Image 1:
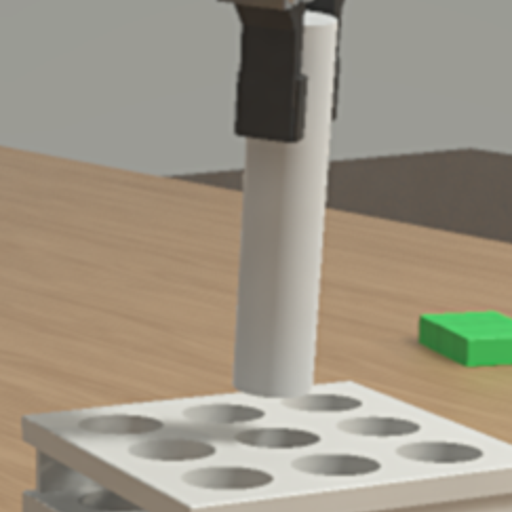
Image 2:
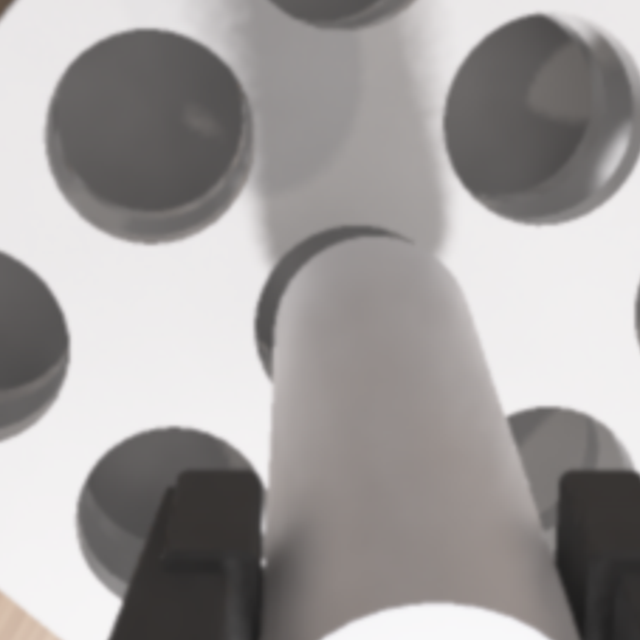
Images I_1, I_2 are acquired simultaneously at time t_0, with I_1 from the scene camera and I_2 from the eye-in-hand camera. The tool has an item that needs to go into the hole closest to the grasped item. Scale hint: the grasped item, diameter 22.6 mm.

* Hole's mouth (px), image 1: [277, 438]
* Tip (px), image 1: [272, 385]
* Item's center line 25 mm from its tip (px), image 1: [277, 300]
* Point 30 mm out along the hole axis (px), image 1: [279, 333]
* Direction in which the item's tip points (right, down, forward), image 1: [-0.06, 0.94, 0.35]
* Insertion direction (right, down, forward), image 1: [-0.02, 0.97, 0.26]
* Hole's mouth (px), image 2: [354, 327]
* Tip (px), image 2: [373, 334]
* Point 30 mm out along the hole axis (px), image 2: [384, 380]
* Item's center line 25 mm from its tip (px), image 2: [382, 399]
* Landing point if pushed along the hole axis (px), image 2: [359, 310]
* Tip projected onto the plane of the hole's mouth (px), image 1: [271, 436]
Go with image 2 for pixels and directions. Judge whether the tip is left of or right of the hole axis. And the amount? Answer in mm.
1 mm right
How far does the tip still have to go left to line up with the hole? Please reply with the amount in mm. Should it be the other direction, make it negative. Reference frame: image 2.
1
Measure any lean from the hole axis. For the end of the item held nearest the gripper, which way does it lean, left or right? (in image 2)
left
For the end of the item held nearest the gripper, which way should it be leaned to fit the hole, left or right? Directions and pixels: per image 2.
right
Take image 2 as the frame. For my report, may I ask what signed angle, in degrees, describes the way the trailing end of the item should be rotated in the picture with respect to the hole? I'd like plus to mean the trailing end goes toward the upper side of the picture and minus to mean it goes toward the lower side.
+4.1°
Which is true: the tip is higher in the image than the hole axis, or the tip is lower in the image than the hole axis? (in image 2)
Higher
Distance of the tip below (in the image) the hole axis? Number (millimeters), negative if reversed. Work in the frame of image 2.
-2
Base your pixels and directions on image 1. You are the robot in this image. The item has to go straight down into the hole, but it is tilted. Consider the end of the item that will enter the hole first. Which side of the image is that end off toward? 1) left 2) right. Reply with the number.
1
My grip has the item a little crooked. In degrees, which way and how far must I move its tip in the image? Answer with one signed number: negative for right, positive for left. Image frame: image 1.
-2.5°
